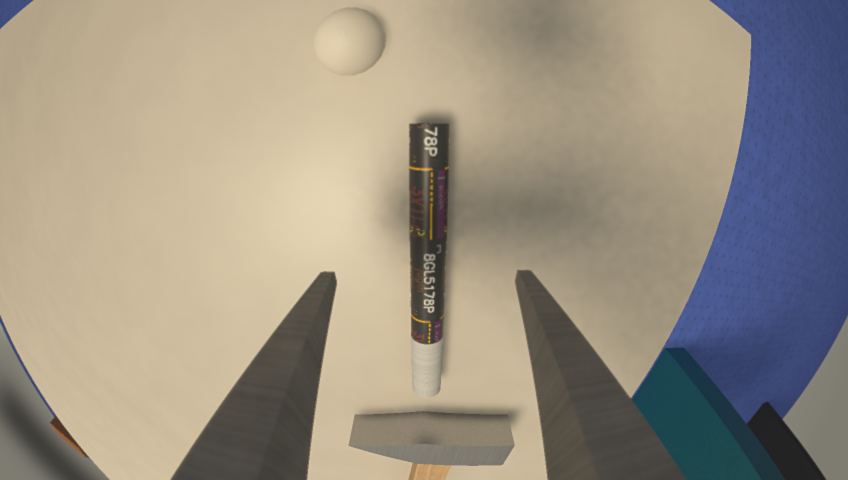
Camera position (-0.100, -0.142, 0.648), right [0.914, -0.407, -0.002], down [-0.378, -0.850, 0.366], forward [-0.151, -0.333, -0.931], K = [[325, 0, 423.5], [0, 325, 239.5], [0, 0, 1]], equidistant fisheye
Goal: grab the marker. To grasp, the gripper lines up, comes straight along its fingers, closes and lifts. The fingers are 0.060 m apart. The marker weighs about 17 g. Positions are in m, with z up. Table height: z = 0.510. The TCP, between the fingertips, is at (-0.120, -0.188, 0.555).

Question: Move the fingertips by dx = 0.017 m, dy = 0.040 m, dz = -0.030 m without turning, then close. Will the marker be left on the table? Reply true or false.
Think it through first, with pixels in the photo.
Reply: Open fingertips: (345, 138) and (502, 136)
Their height above the table: 0.015 m
Way in: clear.
The fingers overlap it by 0.002 m from their tips.
They meet a corner or a slope.
That's too steep for friction to hold.
Answer: true

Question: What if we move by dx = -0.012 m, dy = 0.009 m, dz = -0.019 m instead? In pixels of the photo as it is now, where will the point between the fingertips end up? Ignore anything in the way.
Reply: (387, 243)

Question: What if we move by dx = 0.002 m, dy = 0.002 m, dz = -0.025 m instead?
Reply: (429, 241)

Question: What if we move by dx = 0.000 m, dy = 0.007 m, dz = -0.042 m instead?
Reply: (419, 218)

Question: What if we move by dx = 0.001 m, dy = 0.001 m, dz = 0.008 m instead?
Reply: (427, 283)
